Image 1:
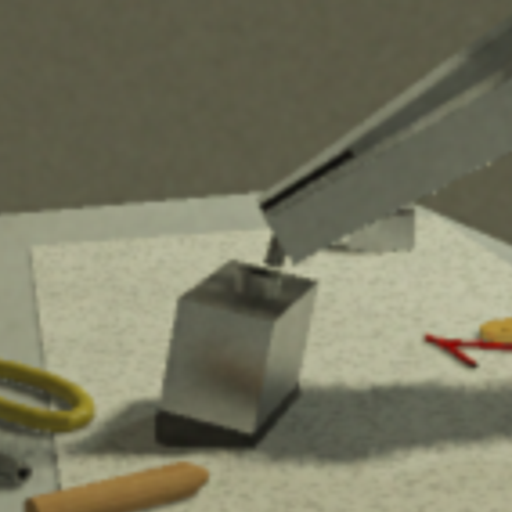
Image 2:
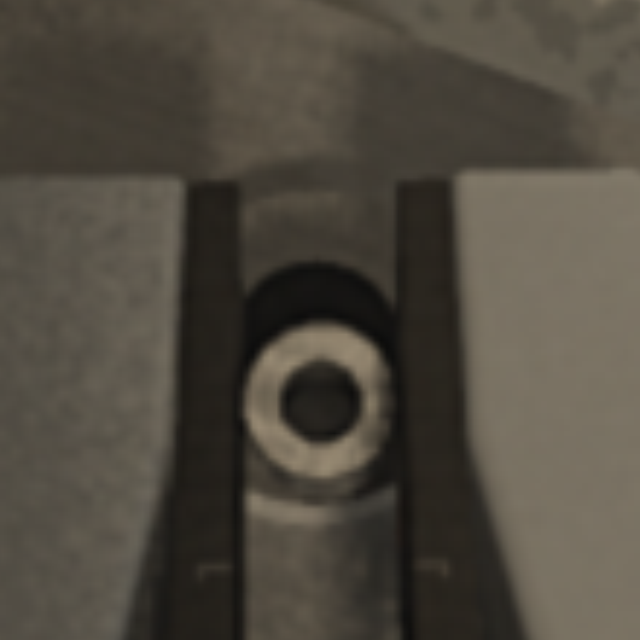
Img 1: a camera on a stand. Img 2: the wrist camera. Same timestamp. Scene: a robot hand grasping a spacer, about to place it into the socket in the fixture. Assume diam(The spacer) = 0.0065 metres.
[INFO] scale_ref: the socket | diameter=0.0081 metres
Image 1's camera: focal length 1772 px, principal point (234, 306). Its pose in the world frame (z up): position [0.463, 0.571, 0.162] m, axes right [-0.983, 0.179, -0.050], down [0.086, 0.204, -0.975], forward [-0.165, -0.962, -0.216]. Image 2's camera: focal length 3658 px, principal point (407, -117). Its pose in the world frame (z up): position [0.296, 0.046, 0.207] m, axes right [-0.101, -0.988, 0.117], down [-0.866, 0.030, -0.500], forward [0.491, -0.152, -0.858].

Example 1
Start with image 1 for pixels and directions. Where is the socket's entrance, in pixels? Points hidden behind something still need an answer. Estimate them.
(259, 271)

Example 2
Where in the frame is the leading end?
(273, 265)

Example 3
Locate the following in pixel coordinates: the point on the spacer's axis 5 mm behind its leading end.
(277, 250)

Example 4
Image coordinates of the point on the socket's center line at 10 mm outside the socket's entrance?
(264, 241)

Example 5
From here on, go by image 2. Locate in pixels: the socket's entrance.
(315, 345)

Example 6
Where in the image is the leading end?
(321, 425)

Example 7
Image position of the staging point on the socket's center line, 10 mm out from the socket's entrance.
(318, 304)

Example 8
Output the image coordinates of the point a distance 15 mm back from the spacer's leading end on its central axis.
(320, 403)

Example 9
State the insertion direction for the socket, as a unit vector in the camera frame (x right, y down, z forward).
[-0.03, 0.30, 0.95]

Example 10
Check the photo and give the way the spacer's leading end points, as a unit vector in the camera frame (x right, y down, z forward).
[-0.02, 0.20, 0.98]

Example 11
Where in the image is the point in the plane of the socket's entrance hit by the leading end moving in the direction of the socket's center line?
(320, 434)

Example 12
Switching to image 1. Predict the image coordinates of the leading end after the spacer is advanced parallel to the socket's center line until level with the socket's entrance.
(271, 273)

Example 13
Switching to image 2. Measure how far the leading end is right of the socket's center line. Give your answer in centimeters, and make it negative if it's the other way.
0.03

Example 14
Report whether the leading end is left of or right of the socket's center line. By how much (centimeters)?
Right, 0.03 cm

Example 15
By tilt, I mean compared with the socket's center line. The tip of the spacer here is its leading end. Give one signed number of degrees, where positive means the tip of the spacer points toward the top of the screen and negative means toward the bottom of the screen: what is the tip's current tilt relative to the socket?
6

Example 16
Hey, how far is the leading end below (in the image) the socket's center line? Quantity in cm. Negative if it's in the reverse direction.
0.41

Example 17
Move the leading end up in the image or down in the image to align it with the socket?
Up

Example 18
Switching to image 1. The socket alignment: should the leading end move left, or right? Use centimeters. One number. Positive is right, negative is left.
-0.41

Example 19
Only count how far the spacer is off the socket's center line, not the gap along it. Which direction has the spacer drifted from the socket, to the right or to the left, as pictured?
It has drifted to the right.
